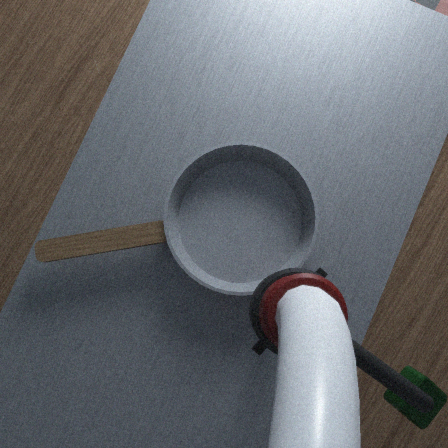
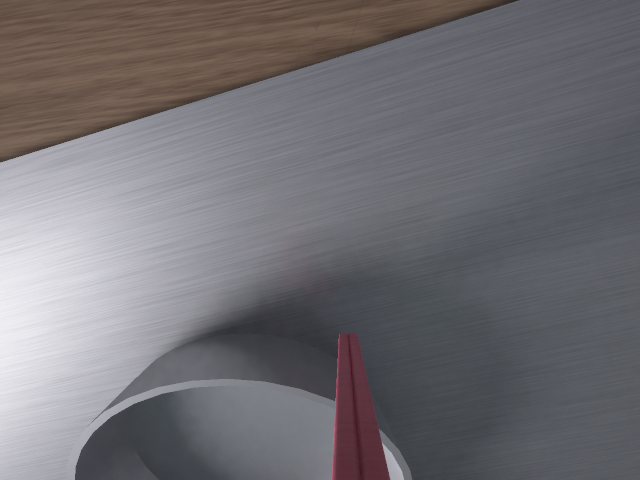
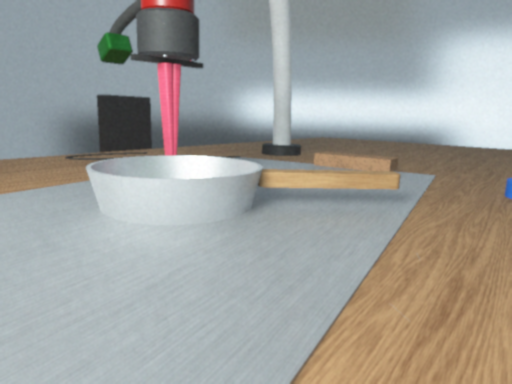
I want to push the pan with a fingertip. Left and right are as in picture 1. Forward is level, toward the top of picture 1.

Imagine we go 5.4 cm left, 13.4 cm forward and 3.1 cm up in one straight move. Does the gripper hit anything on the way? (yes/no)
yes
